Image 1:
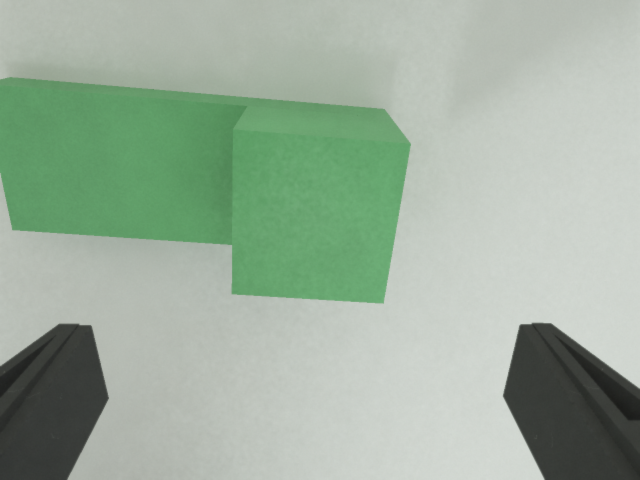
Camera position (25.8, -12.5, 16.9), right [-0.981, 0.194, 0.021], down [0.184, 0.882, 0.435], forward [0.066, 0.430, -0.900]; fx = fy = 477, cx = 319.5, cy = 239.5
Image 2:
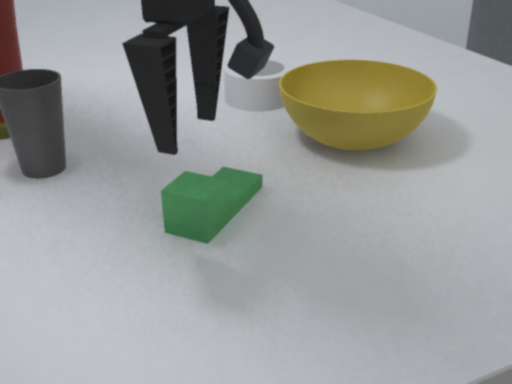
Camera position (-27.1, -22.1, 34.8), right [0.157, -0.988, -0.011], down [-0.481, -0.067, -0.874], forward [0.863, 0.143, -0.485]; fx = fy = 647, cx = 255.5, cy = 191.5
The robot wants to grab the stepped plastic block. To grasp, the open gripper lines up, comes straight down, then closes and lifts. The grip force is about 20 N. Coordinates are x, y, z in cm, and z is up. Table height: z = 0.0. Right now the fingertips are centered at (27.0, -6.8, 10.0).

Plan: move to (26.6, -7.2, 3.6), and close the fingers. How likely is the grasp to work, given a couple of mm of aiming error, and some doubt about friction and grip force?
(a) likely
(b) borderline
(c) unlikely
a
